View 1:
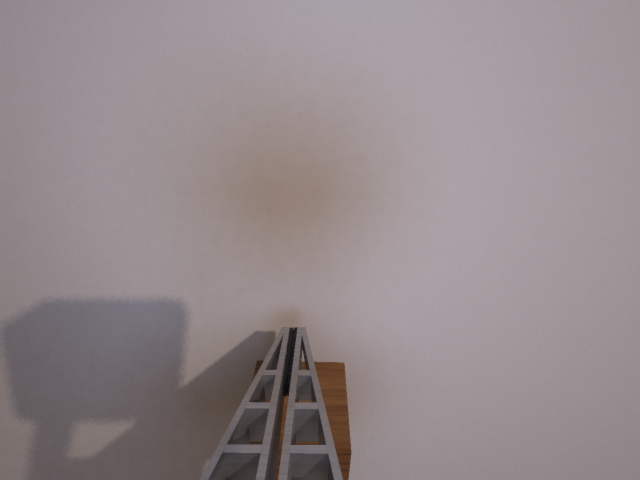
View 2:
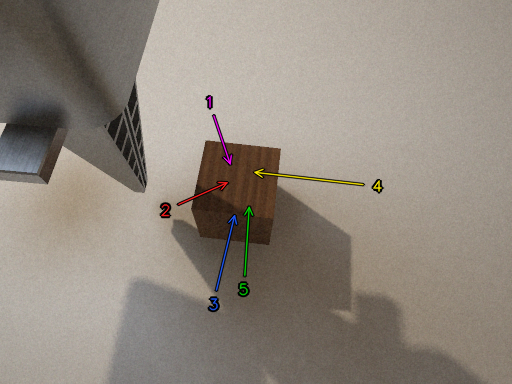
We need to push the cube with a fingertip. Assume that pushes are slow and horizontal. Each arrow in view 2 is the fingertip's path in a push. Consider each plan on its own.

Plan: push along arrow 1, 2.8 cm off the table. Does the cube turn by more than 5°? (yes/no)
no

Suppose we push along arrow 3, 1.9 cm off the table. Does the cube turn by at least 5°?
No
